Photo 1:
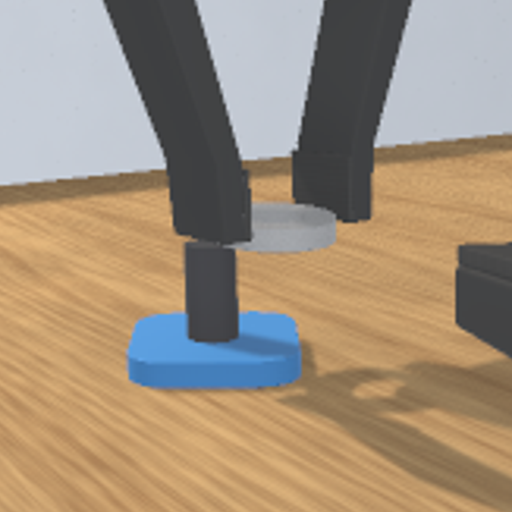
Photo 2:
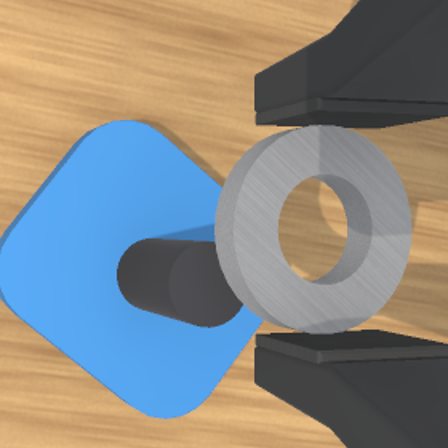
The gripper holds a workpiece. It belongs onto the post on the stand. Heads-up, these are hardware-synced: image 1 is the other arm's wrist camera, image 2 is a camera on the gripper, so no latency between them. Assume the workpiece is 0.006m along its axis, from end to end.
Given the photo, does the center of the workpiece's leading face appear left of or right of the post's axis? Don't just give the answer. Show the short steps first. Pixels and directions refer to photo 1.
Leading end at [272, 237], post at [209, 243]
Gap along the axis ≈ 2.2 mm
Pushed straight on, it lands at [273, 246]
Its miss has a component of 63.6 px right
Scale that way ≈ 3.91 px/mm
Offset = 63.6 / 3.91 = 16.3 mm
Answer: right
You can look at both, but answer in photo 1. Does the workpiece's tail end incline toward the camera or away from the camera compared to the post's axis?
toward
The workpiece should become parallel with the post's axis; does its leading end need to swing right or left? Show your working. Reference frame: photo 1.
Leading end at [272, 237]
10 mm back along its center line: [273, 199]
If it were straight, that would be at [271, 198]
The difference has a component of 1.5 px right
At about 3.98 px/mm, that's 1.5 / 3.98 = 0.4 mm
Its tail end leans asin(0.4 / 10) = 2° that way, so its leading end points left
Answer: right
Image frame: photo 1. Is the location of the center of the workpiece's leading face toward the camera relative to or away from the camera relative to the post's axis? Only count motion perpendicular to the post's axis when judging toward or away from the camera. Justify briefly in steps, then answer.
Photo 1: leading end at [272, 237], post at [209, 243]
Photo 2: leading end at [302, 229], post at [208, 284]
Let g be the gap along the axis, d the offset away from photo 1's camera, and s the offset to the right in photo 1
s ≈ 16.2 mm
In photo 1 it looks 0.9 mm out along the axis: 0.98 g + 0.19 d = 0.9
In photo 2 it looks 13.0 mm out along the axis: 0.44 g - 0.79 d + 0.43 s = 13.0
Solving: g = 2.2 mm, d = -6.4 mm
Answer: toward
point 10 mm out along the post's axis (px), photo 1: [208, 205]
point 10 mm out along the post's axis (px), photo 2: [239, 289]
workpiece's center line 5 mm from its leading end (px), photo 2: [322, 229]
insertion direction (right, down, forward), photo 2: [-0.23, 0.00, 0.97]
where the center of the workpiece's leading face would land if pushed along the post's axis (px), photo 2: [295, 229]
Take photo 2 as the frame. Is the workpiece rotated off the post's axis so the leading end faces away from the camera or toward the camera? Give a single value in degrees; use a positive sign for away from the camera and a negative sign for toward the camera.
-3
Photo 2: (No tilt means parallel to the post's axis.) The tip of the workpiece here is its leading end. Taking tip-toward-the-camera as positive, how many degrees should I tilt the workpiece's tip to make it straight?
-3 degrees
